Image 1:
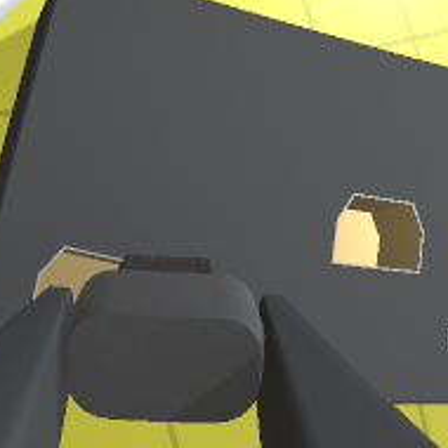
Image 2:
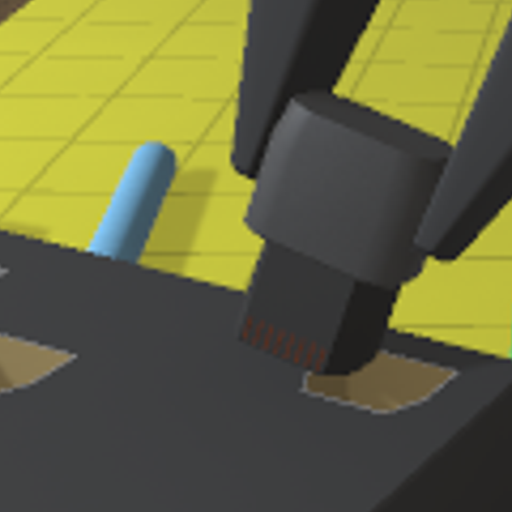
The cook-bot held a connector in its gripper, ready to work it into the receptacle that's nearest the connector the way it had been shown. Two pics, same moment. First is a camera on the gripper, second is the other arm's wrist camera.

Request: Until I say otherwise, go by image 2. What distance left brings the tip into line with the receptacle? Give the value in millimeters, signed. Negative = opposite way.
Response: -9
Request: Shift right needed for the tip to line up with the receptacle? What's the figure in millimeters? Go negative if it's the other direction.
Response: +9
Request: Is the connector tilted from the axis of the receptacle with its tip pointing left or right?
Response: Left
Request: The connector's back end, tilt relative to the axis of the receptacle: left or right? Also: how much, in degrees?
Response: 22.0 deg right
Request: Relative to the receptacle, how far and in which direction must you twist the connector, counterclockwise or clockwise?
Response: Twist it 10.7° clockwise.
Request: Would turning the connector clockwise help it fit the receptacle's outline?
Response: Yes.
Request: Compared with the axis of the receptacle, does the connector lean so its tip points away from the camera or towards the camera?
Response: Towards
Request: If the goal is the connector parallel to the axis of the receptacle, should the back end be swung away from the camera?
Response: No
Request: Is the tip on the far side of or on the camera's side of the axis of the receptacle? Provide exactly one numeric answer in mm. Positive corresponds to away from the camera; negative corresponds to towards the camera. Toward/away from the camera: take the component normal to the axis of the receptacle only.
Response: +4
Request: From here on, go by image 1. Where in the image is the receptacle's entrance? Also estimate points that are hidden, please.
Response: [96, 295]
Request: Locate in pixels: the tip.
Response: [166, 292]
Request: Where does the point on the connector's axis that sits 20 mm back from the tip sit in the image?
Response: [164, 332]
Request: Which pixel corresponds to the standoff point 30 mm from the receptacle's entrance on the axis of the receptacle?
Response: [148, 306]
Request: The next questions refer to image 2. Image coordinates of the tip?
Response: [299, 346]
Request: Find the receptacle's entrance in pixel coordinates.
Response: [372, 379]
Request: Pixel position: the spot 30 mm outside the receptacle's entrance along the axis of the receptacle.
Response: [356, 183]
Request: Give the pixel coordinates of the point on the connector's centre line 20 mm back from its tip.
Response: [344, 217]
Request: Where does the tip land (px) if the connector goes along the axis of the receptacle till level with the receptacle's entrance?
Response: [301, 372]
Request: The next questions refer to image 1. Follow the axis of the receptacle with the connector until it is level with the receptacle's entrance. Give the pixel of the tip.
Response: [158, 291]
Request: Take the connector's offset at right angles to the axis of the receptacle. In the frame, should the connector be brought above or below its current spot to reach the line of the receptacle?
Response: Below
